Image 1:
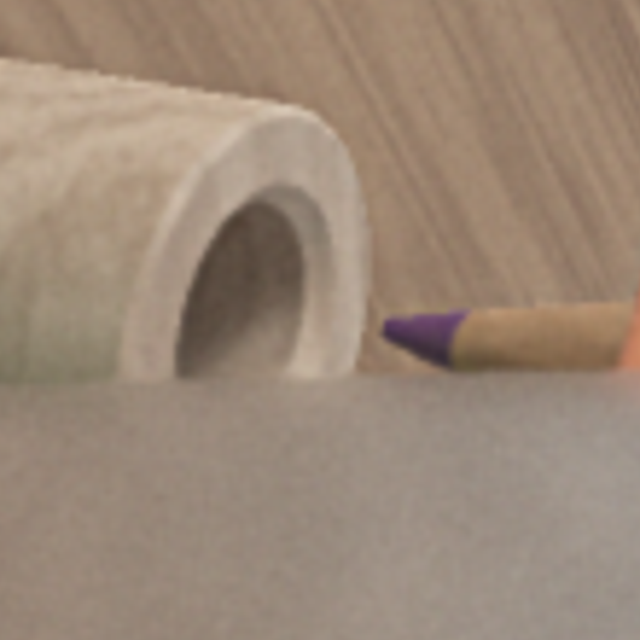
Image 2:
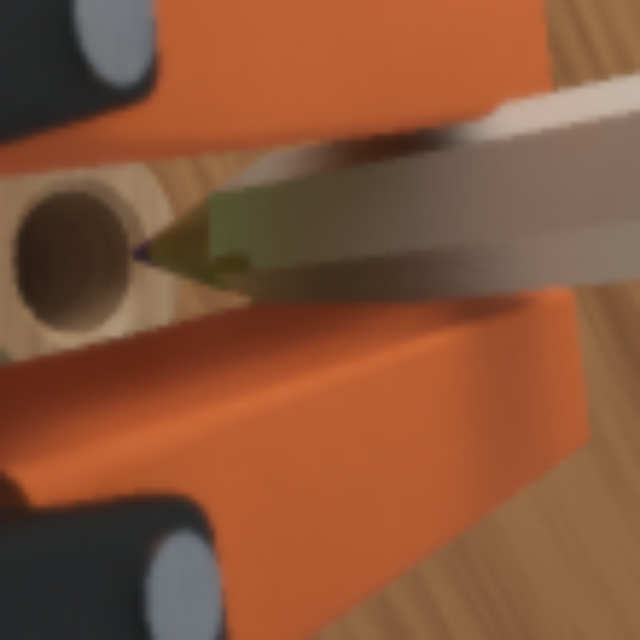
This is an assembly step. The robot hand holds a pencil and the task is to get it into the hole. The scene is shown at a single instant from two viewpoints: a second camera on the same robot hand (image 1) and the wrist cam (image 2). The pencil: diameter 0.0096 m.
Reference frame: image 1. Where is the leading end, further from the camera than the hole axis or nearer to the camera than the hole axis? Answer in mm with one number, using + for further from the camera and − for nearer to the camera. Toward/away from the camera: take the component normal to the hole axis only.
0.5
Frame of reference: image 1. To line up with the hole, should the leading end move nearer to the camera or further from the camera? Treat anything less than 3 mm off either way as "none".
none
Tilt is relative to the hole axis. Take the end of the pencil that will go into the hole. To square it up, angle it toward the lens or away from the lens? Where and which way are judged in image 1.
Toward the lens
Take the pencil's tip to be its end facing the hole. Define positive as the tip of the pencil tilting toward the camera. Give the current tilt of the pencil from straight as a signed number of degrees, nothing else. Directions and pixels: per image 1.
-8
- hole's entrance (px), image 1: (258, 328)
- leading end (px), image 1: (389, 329)
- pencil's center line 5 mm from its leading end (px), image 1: (487, 349)
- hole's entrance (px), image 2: (80, 262)
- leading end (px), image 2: (138, 254)
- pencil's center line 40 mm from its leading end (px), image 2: (504, 198)
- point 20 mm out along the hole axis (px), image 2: (260, 261)
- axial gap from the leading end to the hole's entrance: 5.7 mm
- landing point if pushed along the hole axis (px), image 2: (91, 254)
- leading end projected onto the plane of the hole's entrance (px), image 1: (269, 306)
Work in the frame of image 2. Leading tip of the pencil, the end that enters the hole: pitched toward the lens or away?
Away
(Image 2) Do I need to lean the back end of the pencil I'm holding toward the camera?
No.
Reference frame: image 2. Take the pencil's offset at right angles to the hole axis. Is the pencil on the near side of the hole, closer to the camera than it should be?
No
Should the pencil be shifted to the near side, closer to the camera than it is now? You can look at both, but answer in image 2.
Yes
